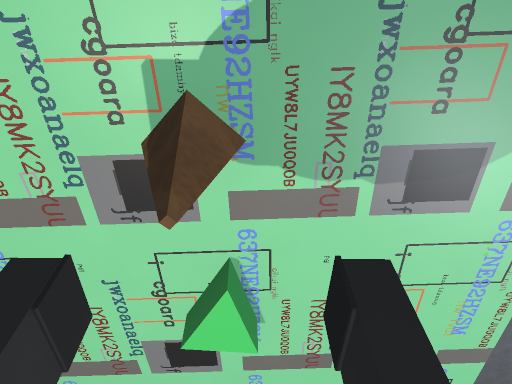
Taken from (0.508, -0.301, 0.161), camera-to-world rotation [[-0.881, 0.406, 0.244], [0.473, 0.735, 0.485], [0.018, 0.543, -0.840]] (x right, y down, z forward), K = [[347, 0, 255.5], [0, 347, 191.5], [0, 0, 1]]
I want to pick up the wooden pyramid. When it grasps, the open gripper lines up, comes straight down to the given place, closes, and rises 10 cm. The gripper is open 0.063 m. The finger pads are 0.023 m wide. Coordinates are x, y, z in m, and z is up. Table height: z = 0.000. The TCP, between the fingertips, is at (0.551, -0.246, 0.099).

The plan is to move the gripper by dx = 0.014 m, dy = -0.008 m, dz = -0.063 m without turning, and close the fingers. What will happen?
It's held firmly, and lifts cleanly.

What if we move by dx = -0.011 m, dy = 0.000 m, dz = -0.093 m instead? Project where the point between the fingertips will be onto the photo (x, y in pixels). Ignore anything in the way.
(247, 127)

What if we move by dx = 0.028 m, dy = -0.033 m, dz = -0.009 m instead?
(44, 218)
